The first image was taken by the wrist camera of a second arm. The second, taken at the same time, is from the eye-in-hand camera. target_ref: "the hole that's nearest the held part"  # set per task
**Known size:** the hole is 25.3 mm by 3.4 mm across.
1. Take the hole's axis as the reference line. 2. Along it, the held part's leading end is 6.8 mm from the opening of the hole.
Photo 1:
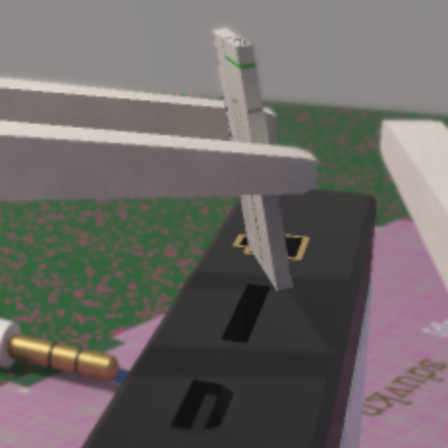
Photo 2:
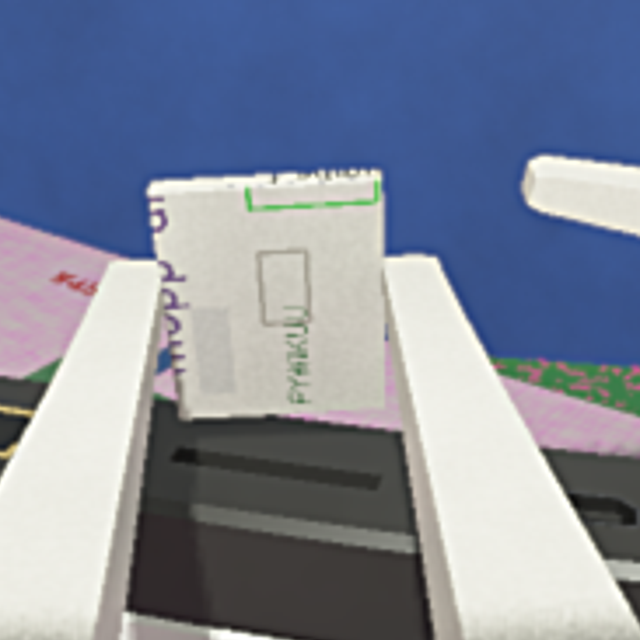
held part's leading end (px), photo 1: (269, 266)
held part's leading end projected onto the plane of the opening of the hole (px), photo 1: (266, 314)
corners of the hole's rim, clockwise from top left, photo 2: (178, 446), (383, 475), (376, 490), (168, 460)
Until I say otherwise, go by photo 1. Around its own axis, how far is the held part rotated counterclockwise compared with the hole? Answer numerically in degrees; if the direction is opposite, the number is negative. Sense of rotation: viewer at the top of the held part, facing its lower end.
16
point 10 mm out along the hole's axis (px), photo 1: (252, 241)
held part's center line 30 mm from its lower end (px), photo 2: (266, 196)
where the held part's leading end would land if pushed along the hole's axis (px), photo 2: (282, 457)
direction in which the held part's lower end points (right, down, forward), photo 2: [0.07, 0.83, 0.55]
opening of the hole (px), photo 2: (274, 468)
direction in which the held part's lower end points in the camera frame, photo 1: [0.18, 0.98, 0.10]
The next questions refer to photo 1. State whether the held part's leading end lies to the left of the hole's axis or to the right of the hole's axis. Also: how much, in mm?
right, 2.6 mm
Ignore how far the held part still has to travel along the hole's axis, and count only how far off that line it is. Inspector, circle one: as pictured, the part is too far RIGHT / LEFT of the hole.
Right
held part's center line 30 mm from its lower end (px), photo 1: (233, 50)
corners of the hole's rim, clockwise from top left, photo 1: (247, 283), (270, 286), (247, 343), (220, 339)
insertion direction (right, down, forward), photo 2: [0.02, 0.94, 0.35]
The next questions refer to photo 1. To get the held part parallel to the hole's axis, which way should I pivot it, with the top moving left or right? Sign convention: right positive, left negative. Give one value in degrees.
13
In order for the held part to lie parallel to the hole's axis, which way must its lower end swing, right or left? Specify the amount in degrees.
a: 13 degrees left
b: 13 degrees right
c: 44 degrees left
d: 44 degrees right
a
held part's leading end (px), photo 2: (282, 409)
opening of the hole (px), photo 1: (247, 311)
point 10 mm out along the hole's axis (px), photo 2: (273, 395)
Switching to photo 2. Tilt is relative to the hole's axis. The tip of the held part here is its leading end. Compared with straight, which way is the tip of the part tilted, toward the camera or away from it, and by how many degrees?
Away from the camera, 13°
